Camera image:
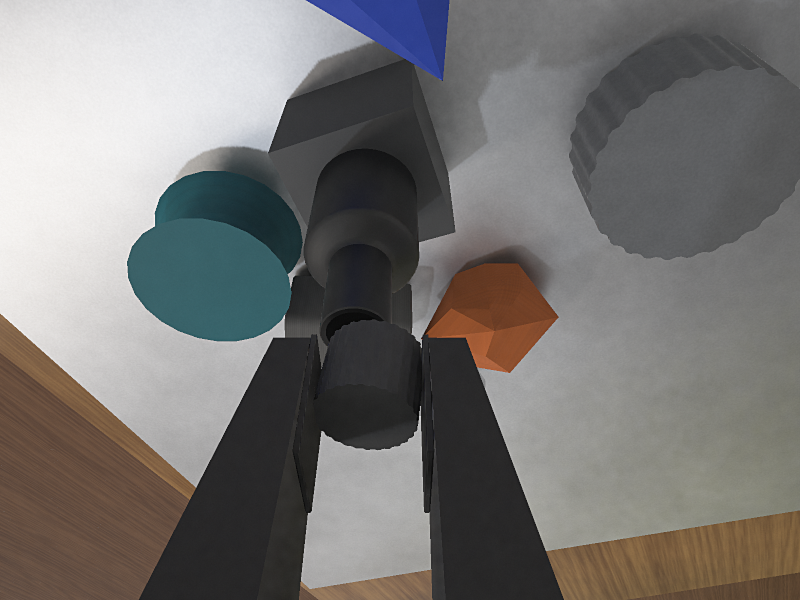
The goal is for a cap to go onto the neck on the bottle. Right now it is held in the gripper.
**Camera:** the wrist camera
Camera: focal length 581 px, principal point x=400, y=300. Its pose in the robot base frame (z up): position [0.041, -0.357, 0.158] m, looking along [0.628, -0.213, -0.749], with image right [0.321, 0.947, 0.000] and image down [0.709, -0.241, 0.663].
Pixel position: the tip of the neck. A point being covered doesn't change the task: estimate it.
x=355, y=333
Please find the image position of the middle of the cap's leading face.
x=376, y=354
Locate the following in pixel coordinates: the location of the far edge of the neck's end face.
x=354, y=358
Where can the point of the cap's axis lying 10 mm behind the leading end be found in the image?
x=368, y=398
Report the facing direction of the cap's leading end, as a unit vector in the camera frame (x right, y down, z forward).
[0.11, -0.67, 0.74]
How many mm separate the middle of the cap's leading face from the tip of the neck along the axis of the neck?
4.3 mm
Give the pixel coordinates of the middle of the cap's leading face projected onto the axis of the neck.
x=353, y=350
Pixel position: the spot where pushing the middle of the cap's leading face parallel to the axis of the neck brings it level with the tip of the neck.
x=377, y=337
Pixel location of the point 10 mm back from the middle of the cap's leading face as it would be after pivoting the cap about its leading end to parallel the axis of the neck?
x=374, y=398
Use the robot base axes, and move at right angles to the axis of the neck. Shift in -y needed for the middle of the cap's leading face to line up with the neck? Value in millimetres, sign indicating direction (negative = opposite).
3.5
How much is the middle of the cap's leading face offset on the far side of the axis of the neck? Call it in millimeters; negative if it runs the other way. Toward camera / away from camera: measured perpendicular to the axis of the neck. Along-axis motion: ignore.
0.8
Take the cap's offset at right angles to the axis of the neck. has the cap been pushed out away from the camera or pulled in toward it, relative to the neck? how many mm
pushed out away from the camera, 0.8 mm
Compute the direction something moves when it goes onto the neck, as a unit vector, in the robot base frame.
[0.00, 0.00, -1.00]
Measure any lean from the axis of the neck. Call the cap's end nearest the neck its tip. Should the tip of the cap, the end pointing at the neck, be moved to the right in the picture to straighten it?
No
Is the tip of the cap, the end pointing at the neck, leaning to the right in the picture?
Yes
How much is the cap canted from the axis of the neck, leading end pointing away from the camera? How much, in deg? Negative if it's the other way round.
-1
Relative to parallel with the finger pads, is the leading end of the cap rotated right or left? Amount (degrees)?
right, 6°
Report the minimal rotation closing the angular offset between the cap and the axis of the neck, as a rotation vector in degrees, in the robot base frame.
[-6, 1, 0]
